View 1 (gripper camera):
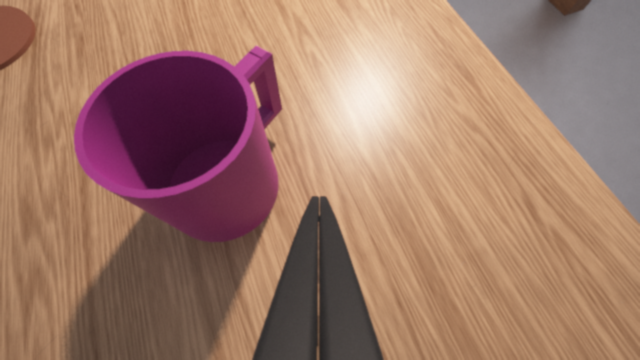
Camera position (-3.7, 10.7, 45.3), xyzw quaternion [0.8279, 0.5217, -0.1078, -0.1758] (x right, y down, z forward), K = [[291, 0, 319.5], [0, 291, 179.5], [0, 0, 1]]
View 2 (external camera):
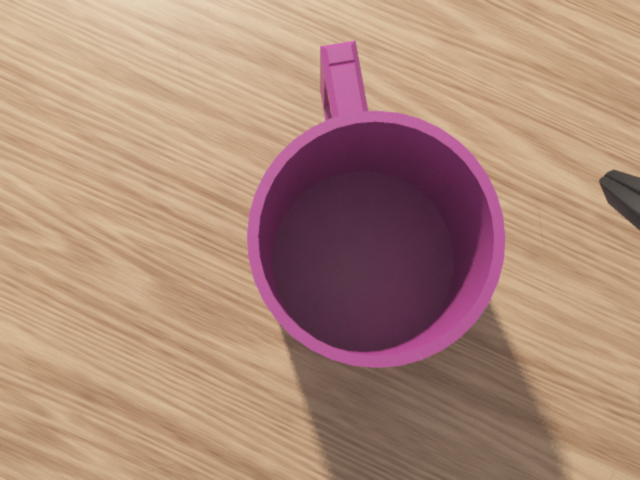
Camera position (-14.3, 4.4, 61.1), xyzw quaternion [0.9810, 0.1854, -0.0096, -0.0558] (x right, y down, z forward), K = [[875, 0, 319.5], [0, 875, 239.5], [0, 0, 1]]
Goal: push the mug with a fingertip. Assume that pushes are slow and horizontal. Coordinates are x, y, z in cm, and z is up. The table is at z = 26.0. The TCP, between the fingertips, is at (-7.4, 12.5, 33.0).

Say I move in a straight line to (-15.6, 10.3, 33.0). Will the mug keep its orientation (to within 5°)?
No.

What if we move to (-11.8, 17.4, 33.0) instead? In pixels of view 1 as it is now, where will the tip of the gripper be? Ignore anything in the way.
(366, 96)

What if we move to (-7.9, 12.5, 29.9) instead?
(315, 217)
